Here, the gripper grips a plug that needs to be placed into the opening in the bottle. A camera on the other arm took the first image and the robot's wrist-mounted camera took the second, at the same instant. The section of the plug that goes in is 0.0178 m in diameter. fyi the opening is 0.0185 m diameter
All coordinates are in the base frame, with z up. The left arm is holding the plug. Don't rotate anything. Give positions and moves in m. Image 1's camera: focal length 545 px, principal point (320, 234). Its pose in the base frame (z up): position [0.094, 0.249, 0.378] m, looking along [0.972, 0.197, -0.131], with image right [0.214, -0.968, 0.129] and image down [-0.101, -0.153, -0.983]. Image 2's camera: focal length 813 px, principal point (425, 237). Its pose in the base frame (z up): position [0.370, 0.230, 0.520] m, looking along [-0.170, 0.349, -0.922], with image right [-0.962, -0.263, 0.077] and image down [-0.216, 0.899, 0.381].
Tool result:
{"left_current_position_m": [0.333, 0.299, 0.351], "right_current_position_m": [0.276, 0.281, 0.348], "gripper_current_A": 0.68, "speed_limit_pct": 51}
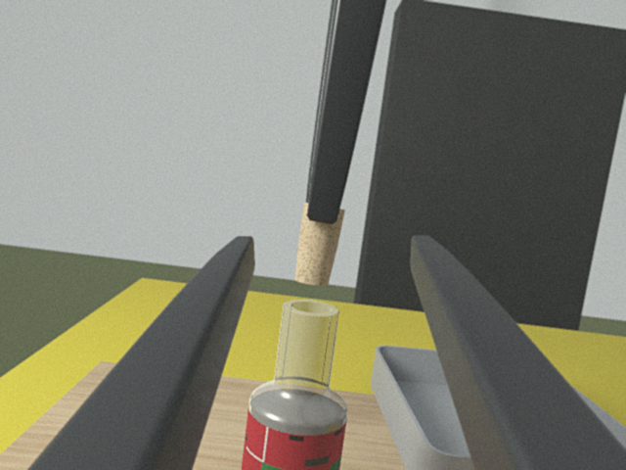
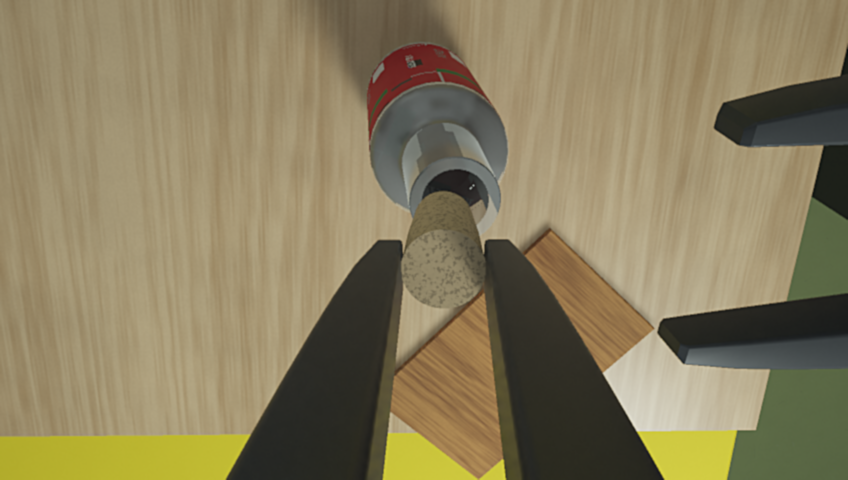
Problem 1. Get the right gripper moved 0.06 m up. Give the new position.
[0.276, 0.281, 0.408]
